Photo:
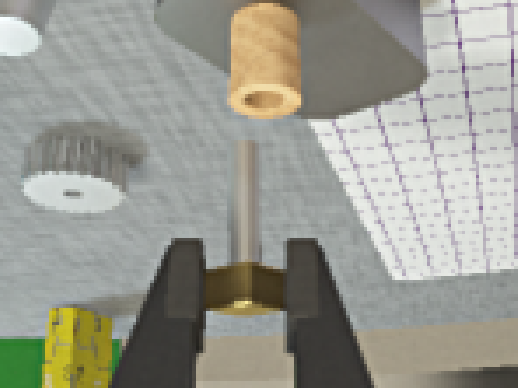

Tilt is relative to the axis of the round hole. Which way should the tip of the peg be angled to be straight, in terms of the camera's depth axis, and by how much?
Away from the camera, 5°
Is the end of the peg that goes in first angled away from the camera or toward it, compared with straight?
toward
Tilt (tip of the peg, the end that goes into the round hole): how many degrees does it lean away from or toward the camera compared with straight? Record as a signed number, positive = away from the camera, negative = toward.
-5°
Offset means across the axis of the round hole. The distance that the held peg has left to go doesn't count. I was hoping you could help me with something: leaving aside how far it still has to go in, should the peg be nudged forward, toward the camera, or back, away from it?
forward
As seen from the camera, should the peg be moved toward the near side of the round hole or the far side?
near
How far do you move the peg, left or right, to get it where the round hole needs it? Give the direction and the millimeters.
4 mm right
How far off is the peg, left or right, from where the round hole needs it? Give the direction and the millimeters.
4 mm left
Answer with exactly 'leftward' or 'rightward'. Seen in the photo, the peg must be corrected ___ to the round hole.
rightward
